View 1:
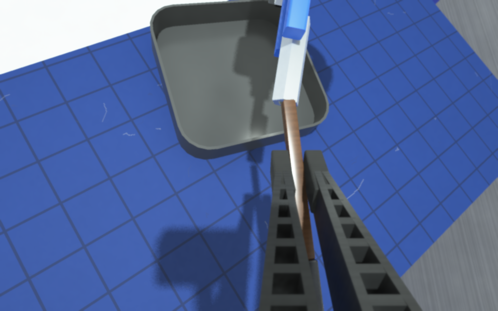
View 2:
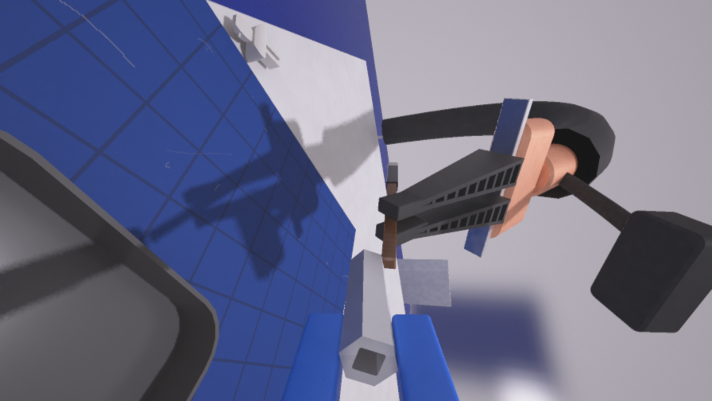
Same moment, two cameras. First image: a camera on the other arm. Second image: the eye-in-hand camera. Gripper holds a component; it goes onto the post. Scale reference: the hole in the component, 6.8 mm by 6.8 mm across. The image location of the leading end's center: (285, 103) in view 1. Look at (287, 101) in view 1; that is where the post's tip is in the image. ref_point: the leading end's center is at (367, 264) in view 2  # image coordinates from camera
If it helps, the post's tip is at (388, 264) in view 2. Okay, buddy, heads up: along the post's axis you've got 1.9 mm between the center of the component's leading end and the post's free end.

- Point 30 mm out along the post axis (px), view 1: (281, 47)
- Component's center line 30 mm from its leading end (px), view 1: (293, 50)
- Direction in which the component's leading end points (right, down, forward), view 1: [-0.16, 0.98, -0.08]
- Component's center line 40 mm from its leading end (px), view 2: (368, 337)
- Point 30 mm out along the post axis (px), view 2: (385, 328)
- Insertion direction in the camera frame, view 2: [0.15, -0.47, 0.87]
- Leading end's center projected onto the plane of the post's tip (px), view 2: (367, 261)
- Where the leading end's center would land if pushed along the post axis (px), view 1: (285, 106)
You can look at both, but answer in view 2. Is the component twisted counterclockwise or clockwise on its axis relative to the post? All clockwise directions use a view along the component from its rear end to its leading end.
Clockwise
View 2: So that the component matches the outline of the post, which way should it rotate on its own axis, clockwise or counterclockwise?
Counterclockwise
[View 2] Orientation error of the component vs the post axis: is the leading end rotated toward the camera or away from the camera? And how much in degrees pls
Away, 14°
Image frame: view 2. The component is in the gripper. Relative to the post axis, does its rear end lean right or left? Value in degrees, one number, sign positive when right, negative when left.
+5
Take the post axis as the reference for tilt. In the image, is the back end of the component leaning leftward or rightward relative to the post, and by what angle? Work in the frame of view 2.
Rightward, 5°
